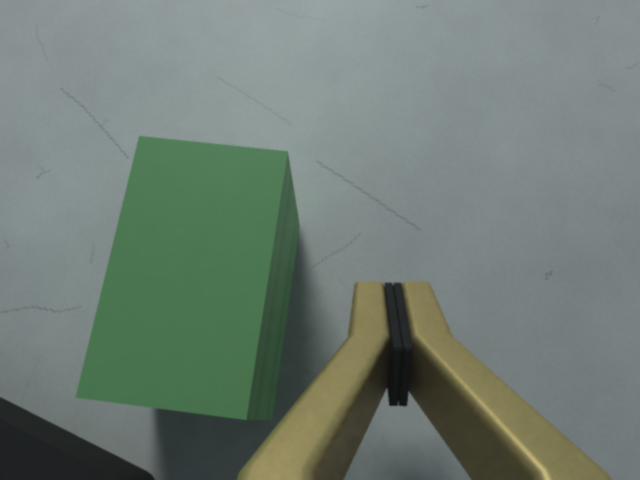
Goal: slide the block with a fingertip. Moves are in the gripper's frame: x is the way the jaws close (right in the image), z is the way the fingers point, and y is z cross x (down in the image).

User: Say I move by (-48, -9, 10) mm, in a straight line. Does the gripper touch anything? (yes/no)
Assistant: yes

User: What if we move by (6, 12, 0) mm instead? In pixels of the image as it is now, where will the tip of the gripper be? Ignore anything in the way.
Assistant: (413, 348)
